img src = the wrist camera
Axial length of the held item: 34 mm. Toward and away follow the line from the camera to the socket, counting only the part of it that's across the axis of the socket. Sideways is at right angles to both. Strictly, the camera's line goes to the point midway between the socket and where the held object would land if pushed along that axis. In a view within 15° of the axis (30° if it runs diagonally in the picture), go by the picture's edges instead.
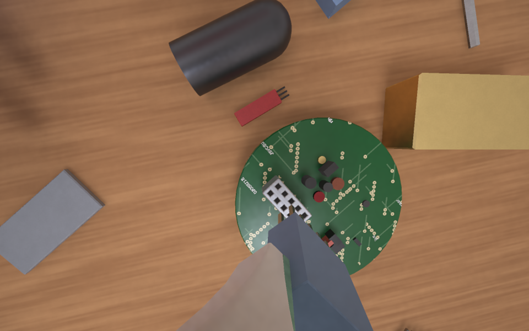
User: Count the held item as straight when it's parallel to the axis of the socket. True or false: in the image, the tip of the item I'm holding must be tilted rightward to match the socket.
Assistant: False

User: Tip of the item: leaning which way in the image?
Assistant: Right

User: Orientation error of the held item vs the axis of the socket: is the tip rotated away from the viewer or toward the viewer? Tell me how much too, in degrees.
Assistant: 7° toward

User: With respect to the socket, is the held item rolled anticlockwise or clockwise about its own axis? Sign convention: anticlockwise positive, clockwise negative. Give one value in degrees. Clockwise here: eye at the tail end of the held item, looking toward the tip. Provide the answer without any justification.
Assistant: 0

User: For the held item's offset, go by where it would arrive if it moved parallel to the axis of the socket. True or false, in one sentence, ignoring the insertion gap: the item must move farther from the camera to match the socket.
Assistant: False, it must not move farther from the camera.

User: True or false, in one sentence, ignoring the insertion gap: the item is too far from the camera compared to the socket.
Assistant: True, it is too far from the camera.
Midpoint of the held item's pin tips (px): (303, 228)
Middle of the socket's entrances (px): (287, 204)
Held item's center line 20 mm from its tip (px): (313, 274)
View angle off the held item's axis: 37°
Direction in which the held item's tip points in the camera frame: [0.06, -0.32, 0.95]
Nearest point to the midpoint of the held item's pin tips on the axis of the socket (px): (299, 224)
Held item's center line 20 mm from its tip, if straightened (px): (322, 261)
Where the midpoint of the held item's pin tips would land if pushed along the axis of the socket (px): (290, 208)
